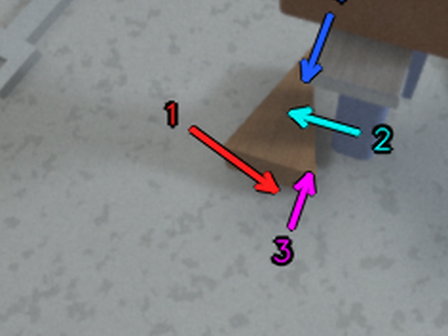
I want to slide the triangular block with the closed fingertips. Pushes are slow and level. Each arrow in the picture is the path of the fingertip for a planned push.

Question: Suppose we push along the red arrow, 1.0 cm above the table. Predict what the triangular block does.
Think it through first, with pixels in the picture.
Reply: The push goes from [192, 129] to [274, 189].
In the picture, it goes mostly right.
The center of mass is at [284, 131].
The push's line passes below the center of mass.
Pushing right, below the center of mass, turns it counterclockwise.
Answer: It slides, and turns counterclockwise by about 60° (seen from above).
